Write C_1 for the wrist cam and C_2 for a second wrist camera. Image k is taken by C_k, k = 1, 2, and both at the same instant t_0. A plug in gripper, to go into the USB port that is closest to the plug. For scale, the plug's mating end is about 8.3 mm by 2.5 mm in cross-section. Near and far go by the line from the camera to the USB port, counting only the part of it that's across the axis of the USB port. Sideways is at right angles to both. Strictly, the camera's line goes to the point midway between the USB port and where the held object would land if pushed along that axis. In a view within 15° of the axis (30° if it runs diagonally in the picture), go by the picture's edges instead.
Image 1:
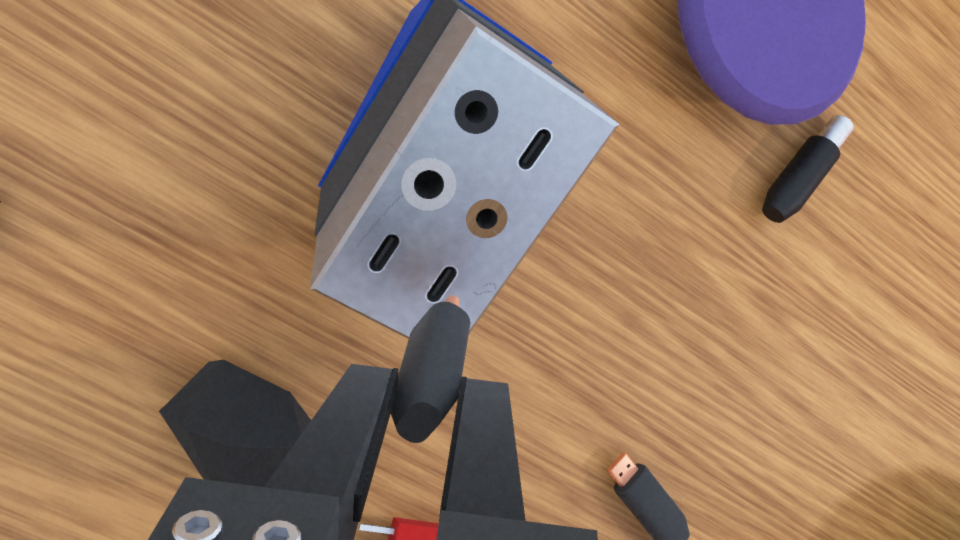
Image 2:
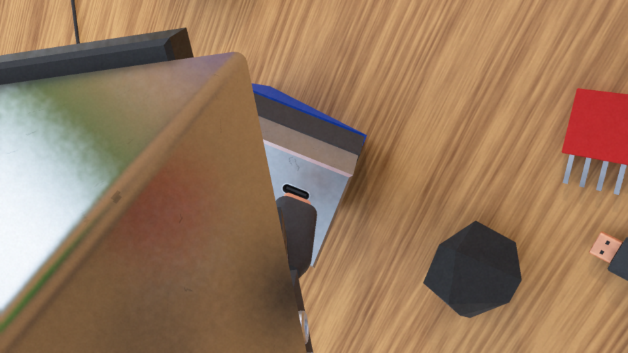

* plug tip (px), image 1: (444, 311)
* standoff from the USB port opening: 8.2 mm
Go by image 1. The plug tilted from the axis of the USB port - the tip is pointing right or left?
right
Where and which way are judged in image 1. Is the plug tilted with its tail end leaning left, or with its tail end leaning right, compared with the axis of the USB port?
left
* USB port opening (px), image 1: (441, 284)
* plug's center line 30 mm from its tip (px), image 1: (423, 400)
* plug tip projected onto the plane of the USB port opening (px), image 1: (440, 292)
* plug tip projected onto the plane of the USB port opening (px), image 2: (301, 191)
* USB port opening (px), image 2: (295, 192)
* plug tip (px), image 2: (297, 199)
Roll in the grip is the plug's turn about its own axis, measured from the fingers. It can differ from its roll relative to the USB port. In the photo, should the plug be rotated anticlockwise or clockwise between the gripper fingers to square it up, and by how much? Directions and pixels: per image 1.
It should be rotated 31° anticlockwise between the fingers.
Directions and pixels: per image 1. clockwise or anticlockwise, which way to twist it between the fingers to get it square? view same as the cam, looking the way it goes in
anticlockwise
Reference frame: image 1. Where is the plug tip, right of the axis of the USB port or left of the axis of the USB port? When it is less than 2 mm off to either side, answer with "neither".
neither
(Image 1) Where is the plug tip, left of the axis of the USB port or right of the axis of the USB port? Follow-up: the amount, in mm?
left, 0.6 mm
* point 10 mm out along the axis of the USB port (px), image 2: (290, 201)
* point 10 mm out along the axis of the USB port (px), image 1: (446, 306)
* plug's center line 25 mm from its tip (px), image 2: (287, 246)
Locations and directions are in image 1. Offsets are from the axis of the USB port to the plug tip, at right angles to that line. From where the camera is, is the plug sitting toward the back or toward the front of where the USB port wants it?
back
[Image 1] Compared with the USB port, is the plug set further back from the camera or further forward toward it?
Further back
